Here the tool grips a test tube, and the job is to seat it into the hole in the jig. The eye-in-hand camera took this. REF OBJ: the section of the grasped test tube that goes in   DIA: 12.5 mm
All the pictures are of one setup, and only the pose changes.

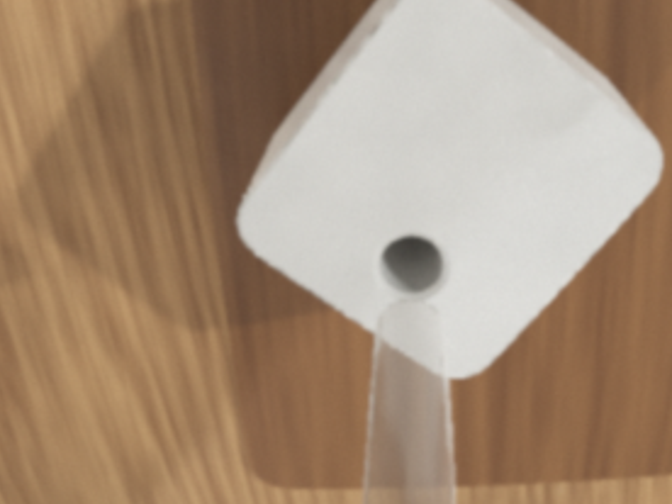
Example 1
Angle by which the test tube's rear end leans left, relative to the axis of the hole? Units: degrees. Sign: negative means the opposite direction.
0.0

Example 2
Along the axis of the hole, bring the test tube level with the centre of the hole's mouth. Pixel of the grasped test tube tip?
(411, 267)

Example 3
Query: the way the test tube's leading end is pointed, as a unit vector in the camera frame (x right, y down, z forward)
[-0.01, -0.38, 0.92]

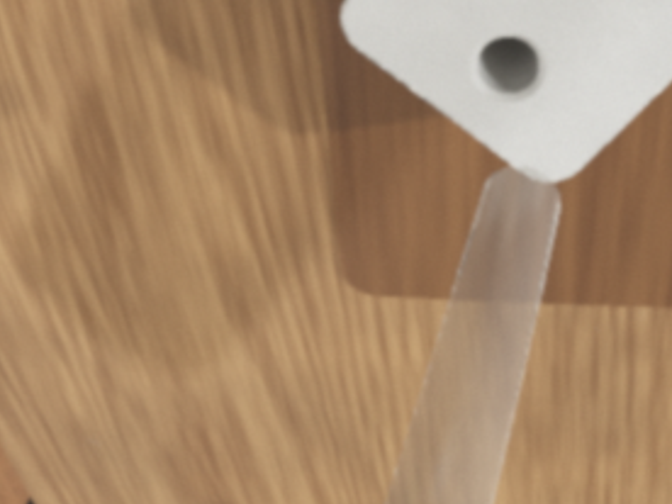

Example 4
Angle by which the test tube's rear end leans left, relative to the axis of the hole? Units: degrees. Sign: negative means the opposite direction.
7.8

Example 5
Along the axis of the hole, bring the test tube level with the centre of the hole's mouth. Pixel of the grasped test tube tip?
(527, 72)

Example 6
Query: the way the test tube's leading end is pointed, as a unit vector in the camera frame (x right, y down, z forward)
[0.25, -0.66, 0.71]

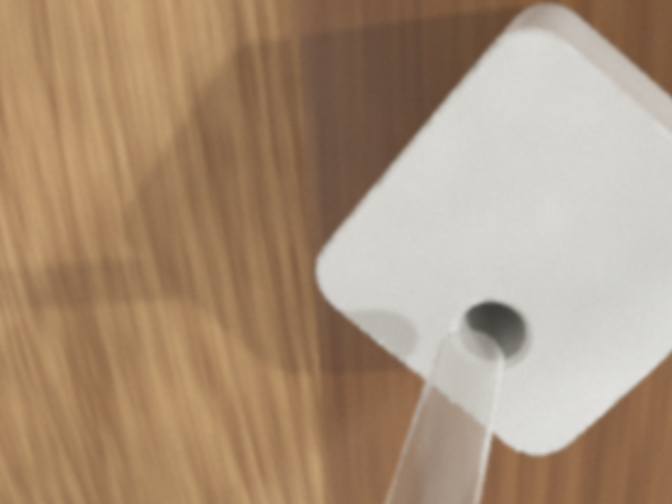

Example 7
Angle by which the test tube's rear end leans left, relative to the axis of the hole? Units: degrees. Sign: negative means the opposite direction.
-2.1

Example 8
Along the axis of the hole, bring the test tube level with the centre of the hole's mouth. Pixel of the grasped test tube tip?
(478, 330)

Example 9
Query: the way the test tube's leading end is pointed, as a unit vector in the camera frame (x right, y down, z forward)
[0.16, -0.30, 0.94]

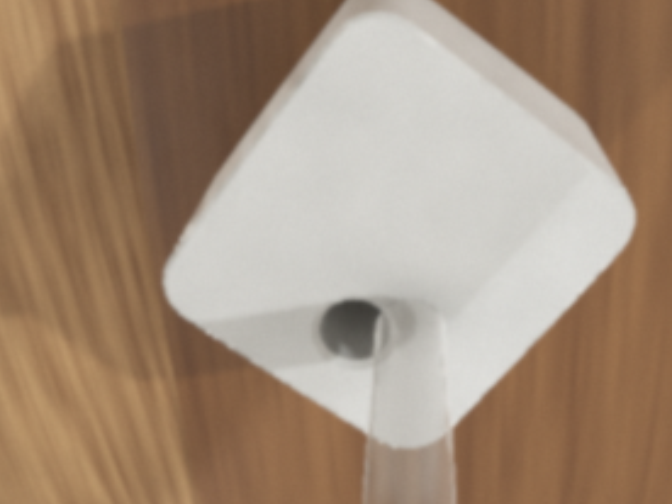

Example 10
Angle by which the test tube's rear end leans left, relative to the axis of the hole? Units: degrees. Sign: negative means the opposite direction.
0.1

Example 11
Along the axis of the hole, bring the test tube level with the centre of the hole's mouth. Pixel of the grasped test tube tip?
(410, 319)

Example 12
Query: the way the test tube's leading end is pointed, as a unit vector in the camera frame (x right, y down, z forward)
[-0.01, -0.38, 0.92]

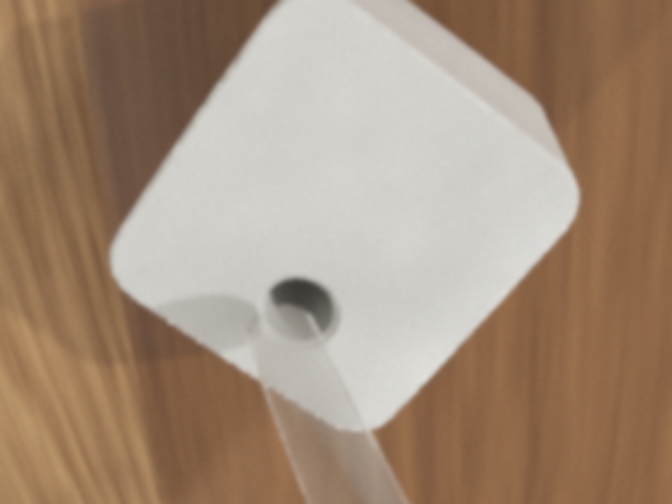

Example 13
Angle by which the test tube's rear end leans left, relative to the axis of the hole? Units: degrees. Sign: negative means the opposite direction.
-20.1

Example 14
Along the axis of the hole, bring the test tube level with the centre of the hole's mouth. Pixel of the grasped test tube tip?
(286, 310)

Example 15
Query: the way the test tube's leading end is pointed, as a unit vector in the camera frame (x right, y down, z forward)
[-0.36, -0.39, 0.85]
